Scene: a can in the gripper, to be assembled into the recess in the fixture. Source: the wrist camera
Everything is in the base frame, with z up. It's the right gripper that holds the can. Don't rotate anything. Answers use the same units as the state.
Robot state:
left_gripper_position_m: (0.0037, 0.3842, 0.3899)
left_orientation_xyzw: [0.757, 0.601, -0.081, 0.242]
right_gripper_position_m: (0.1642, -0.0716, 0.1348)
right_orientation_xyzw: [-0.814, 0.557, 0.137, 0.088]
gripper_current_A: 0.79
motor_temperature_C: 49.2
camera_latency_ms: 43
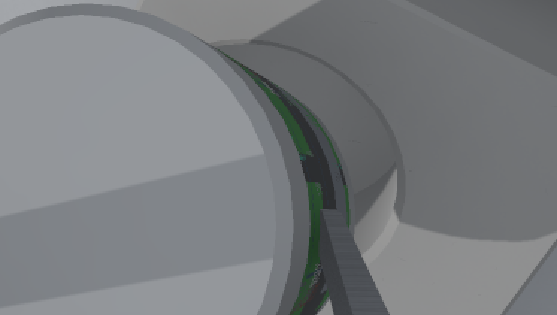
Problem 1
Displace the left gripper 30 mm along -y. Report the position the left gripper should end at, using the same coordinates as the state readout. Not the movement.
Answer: (0.0037, 0.3542, 0.3899)

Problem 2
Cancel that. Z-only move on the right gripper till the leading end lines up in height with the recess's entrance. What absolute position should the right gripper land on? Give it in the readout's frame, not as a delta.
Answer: (0.1642, -0.0716, 0.1168)
